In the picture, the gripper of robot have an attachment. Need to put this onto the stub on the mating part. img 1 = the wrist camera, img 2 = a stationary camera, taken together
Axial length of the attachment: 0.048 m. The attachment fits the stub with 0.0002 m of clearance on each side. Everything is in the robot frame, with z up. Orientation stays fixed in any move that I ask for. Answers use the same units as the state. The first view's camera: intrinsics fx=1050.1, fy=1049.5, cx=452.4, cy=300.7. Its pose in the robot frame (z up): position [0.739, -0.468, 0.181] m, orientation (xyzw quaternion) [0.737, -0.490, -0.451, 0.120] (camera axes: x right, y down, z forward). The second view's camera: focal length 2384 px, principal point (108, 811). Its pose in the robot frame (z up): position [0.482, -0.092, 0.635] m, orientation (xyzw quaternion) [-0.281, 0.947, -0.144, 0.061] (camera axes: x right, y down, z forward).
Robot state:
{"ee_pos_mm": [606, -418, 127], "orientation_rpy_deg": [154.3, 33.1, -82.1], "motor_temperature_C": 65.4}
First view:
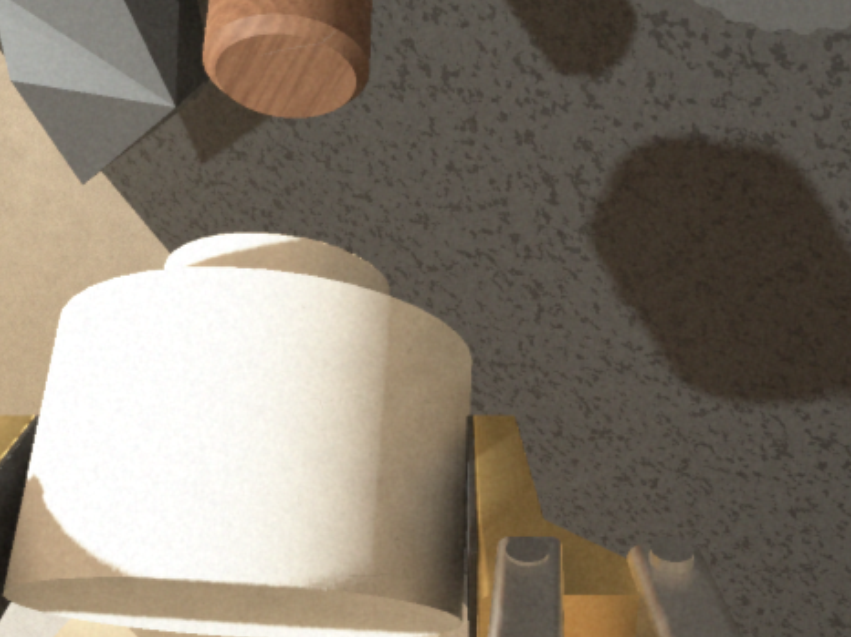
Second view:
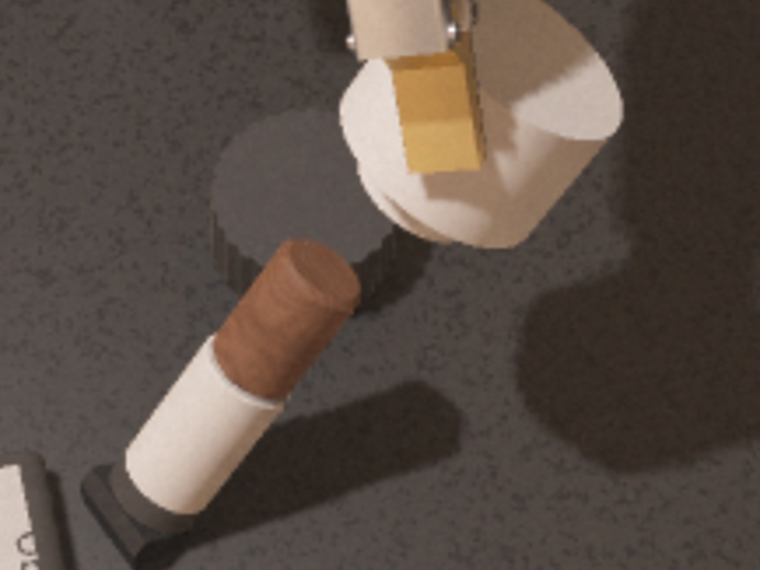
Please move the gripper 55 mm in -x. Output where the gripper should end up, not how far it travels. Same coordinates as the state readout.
[551, -418, 127]
